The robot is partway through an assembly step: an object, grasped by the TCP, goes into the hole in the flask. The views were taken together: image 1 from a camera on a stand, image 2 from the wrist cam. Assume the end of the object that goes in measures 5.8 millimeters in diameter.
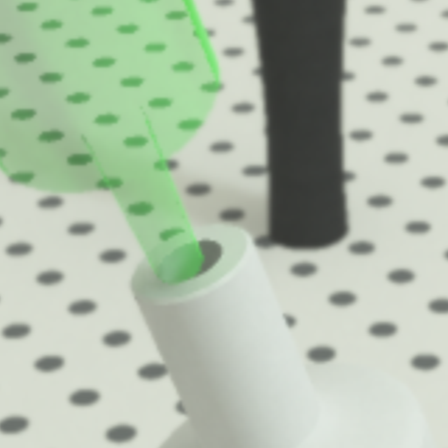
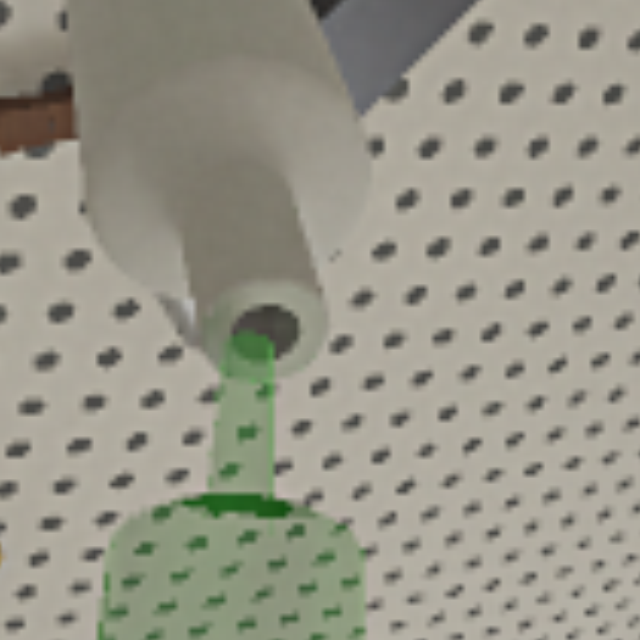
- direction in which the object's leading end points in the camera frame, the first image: [0.20, 0.72, 0.67]
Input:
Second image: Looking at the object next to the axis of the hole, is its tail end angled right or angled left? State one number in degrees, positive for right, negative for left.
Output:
-12
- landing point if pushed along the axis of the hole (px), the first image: (182, 273)
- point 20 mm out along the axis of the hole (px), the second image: (301, 484)
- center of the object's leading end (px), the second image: (247, 348)
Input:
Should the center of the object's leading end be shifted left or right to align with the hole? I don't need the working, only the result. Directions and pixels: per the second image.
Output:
right
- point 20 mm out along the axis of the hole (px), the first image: (113, 83)
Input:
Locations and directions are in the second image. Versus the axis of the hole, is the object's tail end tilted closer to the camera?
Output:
no
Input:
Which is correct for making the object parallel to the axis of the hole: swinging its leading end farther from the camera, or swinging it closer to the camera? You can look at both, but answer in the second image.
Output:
farther
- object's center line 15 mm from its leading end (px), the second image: (240, 487)
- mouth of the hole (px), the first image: (190, 260)
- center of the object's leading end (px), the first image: (179, 264)
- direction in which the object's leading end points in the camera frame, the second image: [0.15, -0.68, 0.72]
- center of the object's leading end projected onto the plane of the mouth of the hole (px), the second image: (246, 341)
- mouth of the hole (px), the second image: (265, 333)
